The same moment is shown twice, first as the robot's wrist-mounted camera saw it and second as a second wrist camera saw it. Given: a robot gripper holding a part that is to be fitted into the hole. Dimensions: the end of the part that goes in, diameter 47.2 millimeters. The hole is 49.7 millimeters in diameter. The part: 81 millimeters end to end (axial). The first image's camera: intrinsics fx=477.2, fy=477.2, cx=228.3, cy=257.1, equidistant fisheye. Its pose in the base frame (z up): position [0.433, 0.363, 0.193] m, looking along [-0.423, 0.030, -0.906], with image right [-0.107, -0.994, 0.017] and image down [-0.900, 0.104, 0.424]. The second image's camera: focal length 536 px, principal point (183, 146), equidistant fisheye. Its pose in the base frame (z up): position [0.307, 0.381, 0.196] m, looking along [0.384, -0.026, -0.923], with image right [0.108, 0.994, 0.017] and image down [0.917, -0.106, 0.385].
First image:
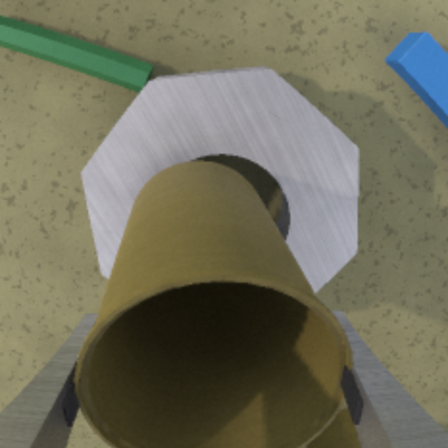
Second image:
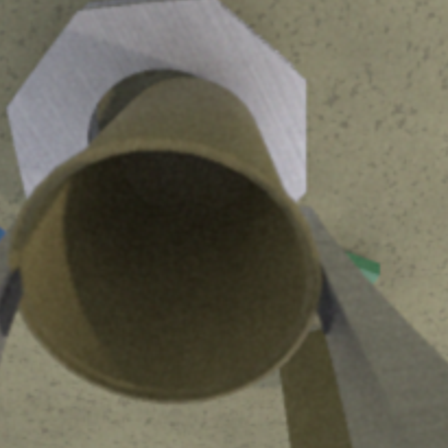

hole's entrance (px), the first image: (221, 221)
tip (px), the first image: (197, 225)
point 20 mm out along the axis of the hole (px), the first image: (221, 243)
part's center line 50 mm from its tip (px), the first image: (206, 308)
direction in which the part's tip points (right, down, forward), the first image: [-0.10, -0.49, 0.87]
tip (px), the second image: (188, 149)
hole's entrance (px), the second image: (162, 141)
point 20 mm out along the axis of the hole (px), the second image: (161, 167)
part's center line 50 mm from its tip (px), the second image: (174, 217)
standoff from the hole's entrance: 5.1 mm
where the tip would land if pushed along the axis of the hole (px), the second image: (187, 143)
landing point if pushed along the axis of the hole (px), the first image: (198, 220)
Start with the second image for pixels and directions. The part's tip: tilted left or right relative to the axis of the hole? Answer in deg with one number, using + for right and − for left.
5
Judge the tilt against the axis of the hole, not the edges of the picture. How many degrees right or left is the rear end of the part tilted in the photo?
5° left.
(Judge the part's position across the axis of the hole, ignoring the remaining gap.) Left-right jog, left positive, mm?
8.3 mm
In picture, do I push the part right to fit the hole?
No
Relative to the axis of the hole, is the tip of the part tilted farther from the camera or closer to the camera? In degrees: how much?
farther, 4°
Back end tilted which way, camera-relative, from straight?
Toward the camera.
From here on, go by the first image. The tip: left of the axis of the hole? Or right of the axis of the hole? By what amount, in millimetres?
left, 8.3 mm
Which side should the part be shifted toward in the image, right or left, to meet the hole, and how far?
Right, 8.3 mm
